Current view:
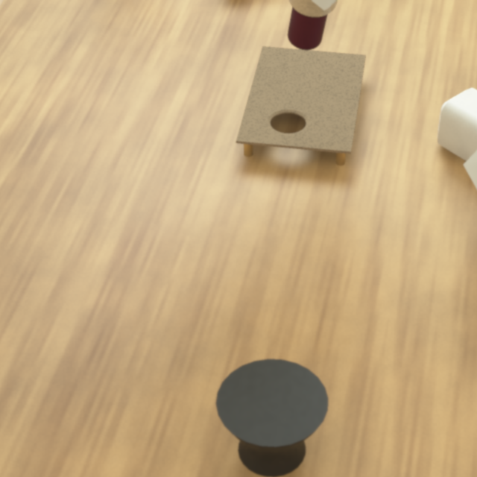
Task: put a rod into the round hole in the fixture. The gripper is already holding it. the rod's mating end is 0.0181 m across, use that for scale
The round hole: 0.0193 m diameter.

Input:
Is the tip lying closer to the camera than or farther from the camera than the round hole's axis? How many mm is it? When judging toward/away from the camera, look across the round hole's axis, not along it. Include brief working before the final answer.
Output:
Tip at (304, 38), round hole at (288, 121)
Gap along the axis ≈ 42.3 mm
Pushed straight in, it lands at (302, 106)
Its miss has a component of 15.4 px farther from the camera
Scale that way ≈ 1.1 px/mm
Offset = 15.4 / 1.1 = 14.0 mm
Final answer: farther, 14.0 mm

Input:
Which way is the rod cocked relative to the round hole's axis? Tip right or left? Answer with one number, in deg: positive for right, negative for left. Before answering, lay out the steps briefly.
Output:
Tip at (304, 38)
20 mm back along its center line: (309, 12)
If it were straight, that would be at (305, 4)
The difference has a component of 4.5 px right
At about 1.99 px/mm, that's 4.5 / 1.99 = 2.3 mm
Its upper end leans asin(2.3 / 20) = 7° that way, so its tip points left
Final answer: -7

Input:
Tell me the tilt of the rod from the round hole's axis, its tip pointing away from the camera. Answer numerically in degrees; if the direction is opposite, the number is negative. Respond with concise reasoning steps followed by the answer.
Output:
If it were straight, the rod would be seen about 58° from end-on
It's seen about 40° from end-on
Its upper end leans 58 - 40 = 18° closer to the camera, so its tip points farther from the camera
Final answer: 18

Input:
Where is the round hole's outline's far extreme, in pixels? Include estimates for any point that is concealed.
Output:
(288, 110)

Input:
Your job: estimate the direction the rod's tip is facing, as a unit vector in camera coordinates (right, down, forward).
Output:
[-0.11, 0.45, 0.89]

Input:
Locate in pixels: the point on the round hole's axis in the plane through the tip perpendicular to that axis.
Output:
(289, 53)
